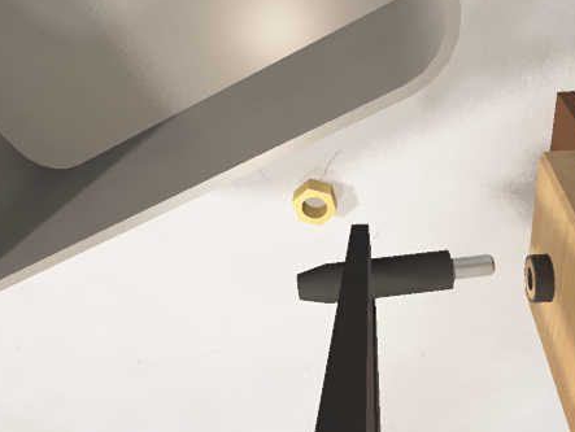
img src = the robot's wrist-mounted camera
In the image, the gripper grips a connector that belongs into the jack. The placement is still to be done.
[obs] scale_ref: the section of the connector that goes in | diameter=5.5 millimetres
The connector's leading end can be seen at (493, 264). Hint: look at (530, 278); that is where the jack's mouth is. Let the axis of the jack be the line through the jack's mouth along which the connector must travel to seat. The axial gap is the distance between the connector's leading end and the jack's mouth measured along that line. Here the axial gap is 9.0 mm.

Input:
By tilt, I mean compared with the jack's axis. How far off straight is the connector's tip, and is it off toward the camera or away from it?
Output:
4°, away from the camera
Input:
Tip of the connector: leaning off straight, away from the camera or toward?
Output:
Away
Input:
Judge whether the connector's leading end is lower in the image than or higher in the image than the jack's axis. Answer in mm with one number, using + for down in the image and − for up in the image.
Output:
-4.1
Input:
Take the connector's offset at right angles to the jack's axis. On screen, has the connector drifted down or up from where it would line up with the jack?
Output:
Up
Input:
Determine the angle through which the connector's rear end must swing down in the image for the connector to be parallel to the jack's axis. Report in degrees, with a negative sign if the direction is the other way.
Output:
-3
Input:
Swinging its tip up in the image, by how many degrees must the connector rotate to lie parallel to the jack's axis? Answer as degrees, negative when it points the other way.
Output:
-3
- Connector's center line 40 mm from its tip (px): (333, 282)
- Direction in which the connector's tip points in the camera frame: [0.99, -0.11, 0.06]
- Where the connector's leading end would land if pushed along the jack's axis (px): (529, 262)
